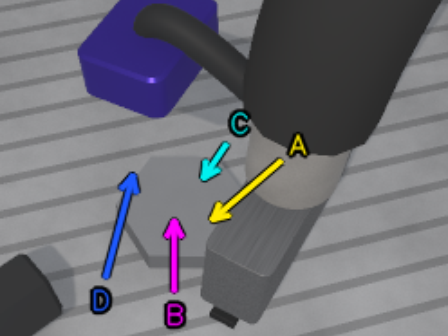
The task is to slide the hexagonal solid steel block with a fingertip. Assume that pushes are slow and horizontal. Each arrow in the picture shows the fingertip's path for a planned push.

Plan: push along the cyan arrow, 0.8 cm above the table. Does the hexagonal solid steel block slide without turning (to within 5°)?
Yes

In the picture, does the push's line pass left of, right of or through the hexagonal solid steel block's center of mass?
Through it

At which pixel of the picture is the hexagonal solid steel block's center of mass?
[183, 211]

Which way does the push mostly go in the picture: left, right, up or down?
down
